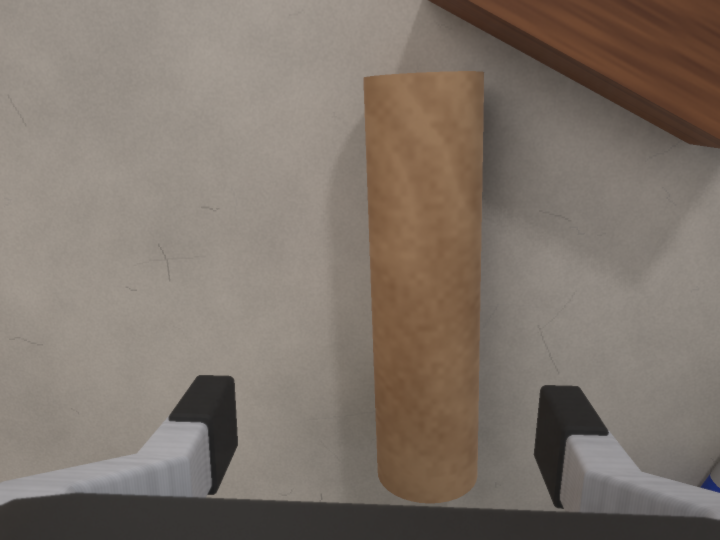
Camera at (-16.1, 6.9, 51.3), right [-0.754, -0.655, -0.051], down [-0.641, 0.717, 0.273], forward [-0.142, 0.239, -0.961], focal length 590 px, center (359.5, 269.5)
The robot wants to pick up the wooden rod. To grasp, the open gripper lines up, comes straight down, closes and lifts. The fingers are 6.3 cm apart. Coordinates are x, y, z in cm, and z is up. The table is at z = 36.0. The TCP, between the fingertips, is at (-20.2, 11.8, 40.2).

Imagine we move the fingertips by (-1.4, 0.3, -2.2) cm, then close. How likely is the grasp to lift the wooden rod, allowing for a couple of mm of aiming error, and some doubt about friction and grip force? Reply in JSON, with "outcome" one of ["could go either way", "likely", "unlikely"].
{"outcome": "could go either way"}

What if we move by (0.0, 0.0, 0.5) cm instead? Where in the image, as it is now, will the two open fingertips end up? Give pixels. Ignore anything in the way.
(231, 423) and (541, 433)

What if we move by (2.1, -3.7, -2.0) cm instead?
(284, 200) and (569, 204)
